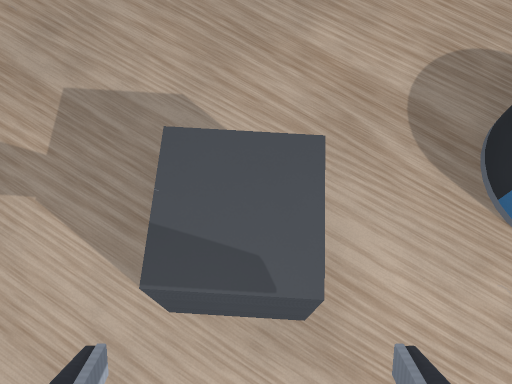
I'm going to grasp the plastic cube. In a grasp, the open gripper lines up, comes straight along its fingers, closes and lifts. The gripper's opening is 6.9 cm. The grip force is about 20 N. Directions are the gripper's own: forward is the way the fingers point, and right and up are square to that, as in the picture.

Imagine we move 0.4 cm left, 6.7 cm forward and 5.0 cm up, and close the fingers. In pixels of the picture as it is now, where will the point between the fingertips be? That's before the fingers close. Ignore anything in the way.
(241, 124)

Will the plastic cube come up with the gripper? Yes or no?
No

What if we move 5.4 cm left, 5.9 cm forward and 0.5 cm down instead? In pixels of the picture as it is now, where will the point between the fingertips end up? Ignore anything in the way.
(103, 277)

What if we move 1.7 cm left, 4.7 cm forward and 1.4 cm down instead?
(202, 316)

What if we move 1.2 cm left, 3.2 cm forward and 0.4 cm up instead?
(211, 286)

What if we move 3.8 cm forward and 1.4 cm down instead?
(250, 329)
